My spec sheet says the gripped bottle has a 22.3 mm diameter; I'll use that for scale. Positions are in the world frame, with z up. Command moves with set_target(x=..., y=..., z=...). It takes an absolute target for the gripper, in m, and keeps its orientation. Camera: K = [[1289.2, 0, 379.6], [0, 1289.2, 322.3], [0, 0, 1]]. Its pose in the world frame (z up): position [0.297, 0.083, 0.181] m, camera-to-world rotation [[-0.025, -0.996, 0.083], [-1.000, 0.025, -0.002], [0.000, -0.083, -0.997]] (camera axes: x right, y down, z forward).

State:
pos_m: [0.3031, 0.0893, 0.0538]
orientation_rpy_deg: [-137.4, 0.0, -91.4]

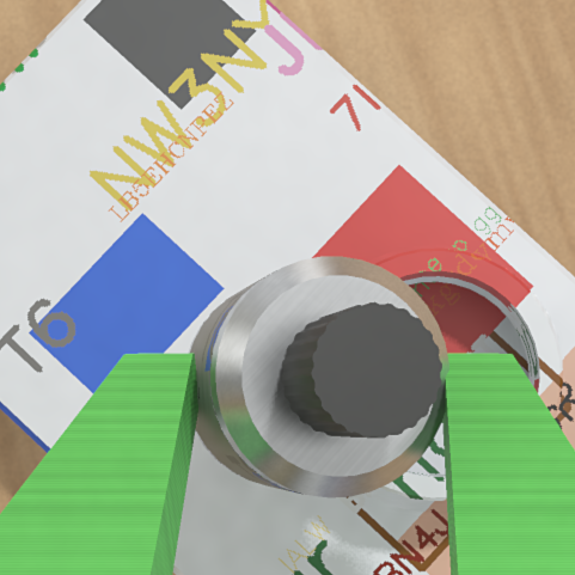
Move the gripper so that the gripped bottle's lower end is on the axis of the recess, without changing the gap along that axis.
set_target(x=0.3043, y=0.0718, z=0.0538)
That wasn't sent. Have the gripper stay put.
set_target(x=0.3031, y=0.0893, z=0.0538)
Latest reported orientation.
[-137.4, 0.0, -91.4]
